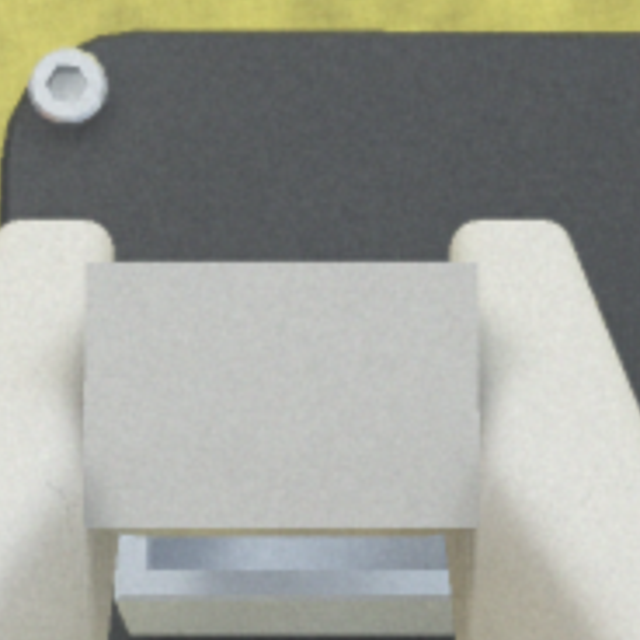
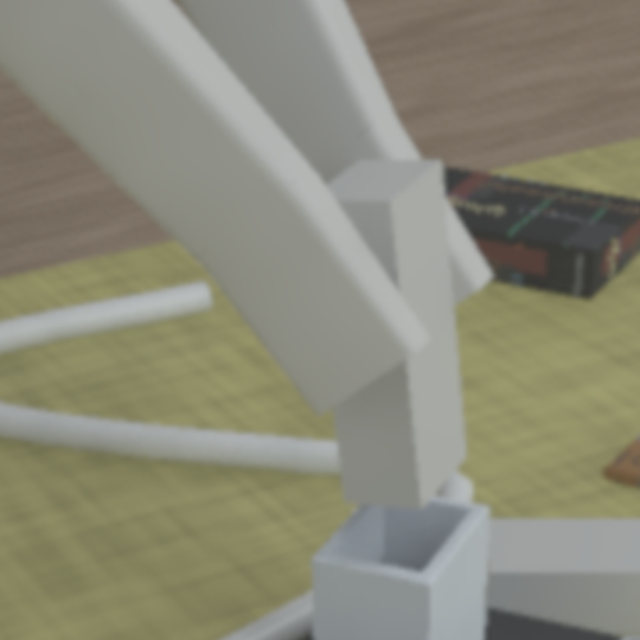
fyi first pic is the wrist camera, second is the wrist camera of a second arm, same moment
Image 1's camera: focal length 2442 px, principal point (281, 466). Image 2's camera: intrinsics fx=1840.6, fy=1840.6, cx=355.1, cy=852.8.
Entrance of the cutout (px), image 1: (301, 459)
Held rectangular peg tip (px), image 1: (281, 440)
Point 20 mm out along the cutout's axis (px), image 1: (310, 405)
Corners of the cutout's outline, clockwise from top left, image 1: (147, 350), (453, 351), (456, 569), (146, 569)
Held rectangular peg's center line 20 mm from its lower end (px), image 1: (281, 423)
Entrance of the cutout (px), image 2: (402, 530)
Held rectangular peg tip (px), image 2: (406, 479)
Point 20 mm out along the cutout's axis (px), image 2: (403, 410)
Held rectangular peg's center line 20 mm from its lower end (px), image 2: (393, 352)
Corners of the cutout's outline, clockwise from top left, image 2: (383, 491), (472, 509), (422, 573), (329, 553)
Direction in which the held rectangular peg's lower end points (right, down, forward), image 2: [0.11, 0.81, 0.58]
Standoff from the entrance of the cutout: 8.0 mm
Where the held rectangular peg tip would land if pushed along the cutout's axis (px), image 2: (405, 526)
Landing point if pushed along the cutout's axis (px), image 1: (279, 460)

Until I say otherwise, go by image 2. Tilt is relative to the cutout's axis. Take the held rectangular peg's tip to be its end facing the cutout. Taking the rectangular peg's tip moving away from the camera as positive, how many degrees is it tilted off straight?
-4°

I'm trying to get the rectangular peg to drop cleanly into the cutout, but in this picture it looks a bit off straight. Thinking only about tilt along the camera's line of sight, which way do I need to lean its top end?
Toward the camera

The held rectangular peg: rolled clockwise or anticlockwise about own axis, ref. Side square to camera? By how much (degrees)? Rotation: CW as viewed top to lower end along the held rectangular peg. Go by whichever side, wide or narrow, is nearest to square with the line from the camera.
25° clockwise

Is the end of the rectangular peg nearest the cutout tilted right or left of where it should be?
right

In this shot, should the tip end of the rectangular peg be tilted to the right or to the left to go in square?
It should be tilted to the left.

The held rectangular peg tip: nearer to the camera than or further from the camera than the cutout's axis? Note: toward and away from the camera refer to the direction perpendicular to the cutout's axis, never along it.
Further

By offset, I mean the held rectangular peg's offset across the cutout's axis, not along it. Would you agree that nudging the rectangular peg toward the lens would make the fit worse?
No

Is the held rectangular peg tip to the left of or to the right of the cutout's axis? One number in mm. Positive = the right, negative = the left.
0.5
